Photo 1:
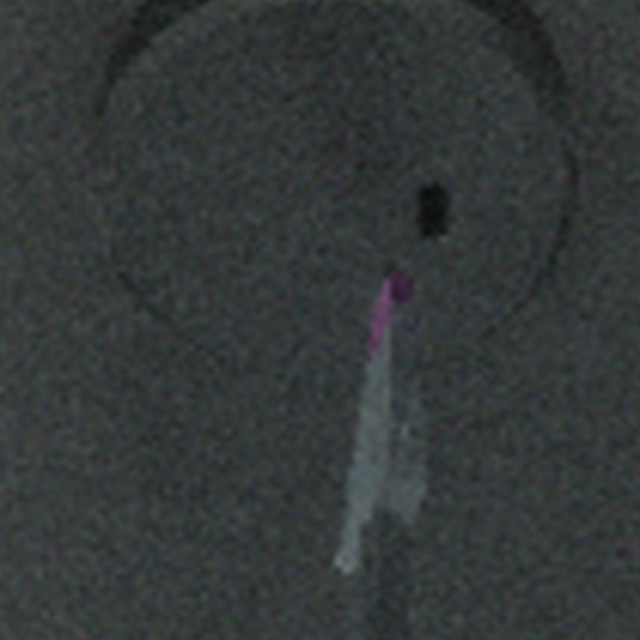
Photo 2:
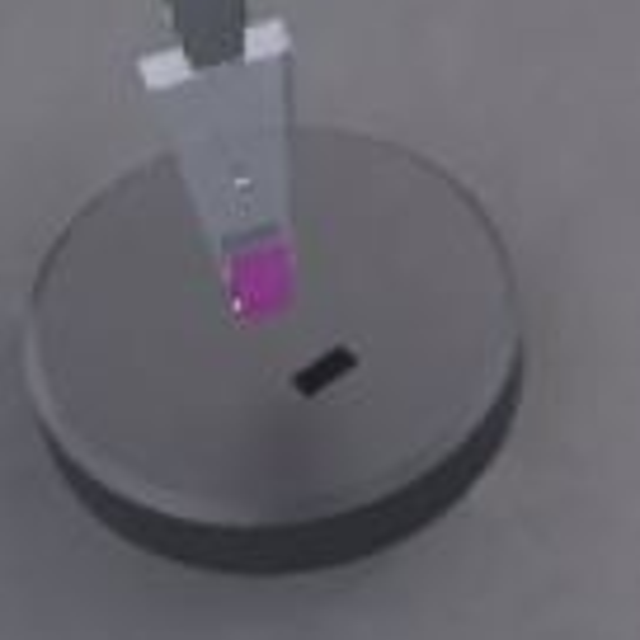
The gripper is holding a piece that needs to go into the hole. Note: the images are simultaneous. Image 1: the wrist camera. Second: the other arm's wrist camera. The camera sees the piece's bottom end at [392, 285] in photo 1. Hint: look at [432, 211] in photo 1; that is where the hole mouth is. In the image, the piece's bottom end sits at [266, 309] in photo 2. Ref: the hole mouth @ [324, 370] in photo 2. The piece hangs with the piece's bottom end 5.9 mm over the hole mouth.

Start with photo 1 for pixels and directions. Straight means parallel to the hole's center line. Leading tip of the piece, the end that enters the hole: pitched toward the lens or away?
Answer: Away
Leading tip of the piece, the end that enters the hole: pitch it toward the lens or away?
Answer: Toward the lens
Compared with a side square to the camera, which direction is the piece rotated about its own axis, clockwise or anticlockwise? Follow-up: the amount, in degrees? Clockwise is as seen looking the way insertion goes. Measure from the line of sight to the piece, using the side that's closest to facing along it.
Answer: Can't tell exactly from this view: probably between 44.0° clockwise and 13.0° clockwise. A closer look or another angle would help.
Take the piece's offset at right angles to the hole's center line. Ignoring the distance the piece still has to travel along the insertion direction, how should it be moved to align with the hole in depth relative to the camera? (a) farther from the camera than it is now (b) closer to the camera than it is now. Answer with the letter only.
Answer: b
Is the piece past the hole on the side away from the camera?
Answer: Yes
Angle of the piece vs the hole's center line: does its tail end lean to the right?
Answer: no
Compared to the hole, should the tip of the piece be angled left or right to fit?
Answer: Left.
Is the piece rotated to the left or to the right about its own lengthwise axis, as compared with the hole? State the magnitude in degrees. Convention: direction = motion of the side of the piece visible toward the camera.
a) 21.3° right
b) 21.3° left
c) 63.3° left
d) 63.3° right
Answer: a
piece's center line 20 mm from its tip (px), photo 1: [384, 471]
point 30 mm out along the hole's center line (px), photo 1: [455, 495]
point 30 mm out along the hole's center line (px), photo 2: [281, 101]
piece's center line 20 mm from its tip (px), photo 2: [227, 115]
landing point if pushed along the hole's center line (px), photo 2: [275, 358]
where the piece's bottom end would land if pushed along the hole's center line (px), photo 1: [389, 235]
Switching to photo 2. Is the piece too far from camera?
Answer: Yes
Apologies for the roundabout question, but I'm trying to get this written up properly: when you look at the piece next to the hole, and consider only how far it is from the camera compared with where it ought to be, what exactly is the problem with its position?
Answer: It's too far from the camera
